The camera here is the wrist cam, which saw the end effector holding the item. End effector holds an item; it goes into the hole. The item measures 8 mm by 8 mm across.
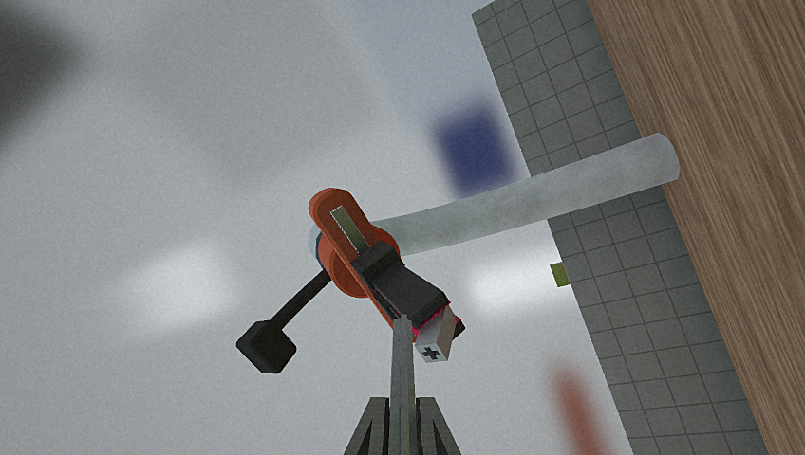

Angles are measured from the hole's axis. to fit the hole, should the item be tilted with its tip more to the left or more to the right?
right
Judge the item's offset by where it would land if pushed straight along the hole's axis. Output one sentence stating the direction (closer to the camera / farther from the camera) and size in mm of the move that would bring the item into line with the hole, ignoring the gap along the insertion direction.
Move it 16.6 mm farther from the camera.
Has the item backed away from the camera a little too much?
No
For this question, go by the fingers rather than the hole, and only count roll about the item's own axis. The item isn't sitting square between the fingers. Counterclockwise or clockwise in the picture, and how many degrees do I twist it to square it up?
Counterclockwise, 9°
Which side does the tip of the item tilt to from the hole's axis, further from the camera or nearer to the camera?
further
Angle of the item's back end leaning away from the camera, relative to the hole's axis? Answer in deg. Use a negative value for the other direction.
-19
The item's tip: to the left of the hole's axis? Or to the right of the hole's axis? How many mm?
17.0 mm left
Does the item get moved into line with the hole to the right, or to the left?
right
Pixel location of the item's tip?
[402, 321]
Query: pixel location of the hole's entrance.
[430, 353]
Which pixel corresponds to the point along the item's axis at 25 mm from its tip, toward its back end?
[402, 360]
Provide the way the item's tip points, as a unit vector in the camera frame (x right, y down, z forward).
[0.00, -0.29, 0.96]
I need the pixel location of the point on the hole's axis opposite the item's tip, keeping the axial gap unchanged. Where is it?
[430, 356]
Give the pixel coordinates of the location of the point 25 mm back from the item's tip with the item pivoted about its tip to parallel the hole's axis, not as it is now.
[383, 370]
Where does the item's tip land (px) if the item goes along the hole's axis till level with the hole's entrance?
[403, 319]
